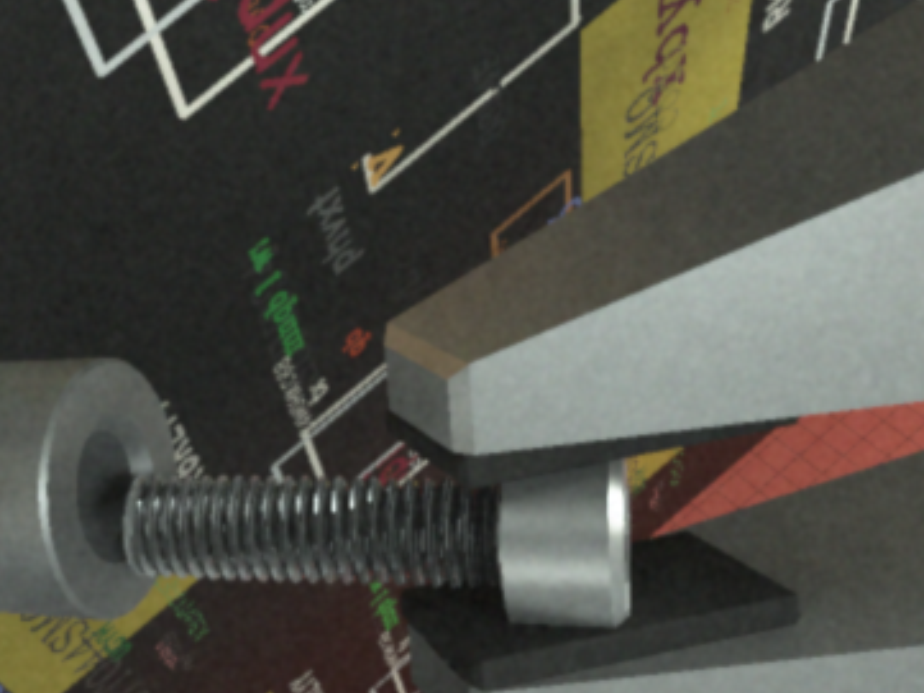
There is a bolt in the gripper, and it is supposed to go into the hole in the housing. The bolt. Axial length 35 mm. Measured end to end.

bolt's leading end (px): [139, 525]
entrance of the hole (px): [116, 488]
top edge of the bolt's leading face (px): [140, 476]
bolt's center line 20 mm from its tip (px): [399, 531]
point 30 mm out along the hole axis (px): [510, 495]
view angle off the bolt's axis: 69.3°
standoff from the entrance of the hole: 0.7 mm
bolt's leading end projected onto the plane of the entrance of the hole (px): [131, 525]
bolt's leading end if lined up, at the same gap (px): [125, 488]
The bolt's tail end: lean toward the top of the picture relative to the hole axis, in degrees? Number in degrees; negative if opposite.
0.5
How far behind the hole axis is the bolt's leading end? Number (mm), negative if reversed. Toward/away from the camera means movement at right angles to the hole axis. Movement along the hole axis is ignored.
2.3
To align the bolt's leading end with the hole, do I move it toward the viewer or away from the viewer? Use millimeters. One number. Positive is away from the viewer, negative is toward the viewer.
-2.3
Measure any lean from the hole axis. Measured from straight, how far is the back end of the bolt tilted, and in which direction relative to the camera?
9.4°, away from the camera
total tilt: 9.4°
